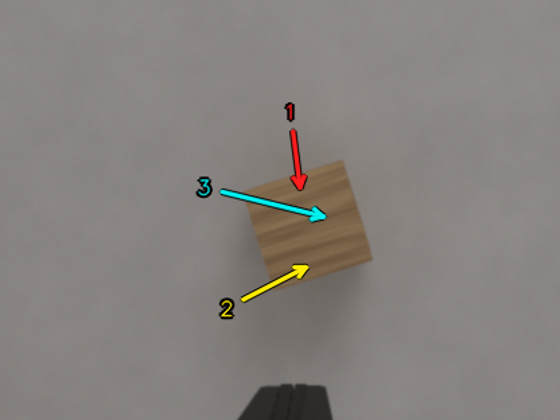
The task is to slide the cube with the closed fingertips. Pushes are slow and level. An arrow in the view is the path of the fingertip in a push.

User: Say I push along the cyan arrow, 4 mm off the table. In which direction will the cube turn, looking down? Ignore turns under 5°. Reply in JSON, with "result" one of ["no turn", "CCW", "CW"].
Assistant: {"result": "CW"}
